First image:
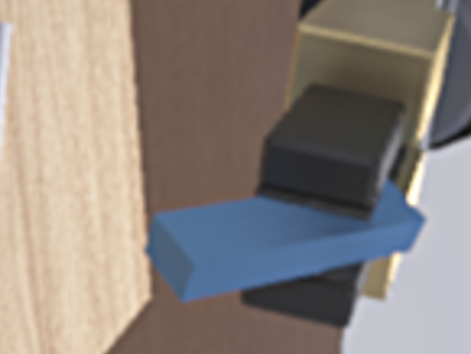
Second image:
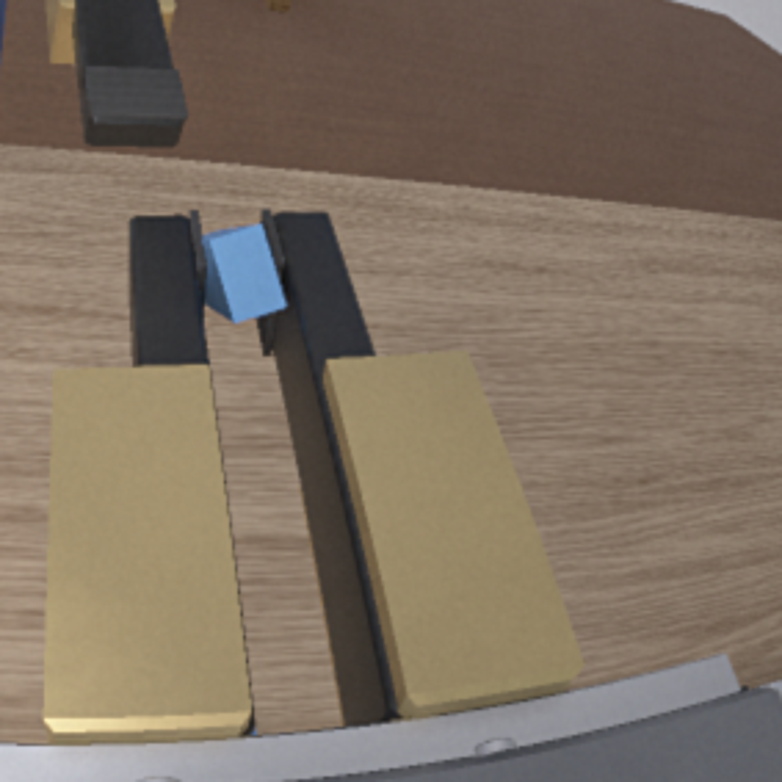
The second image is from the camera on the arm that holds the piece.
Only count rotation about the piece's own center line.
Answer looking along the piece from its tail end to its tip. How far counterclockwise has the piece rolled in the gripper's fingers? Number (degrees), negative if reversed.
15.5

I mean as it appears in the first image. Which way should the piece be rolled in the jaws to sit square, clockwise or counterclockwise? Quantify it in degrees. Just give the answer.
counterclockwise, 15.5 degrees

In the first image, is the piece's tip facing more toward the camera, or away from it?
toward
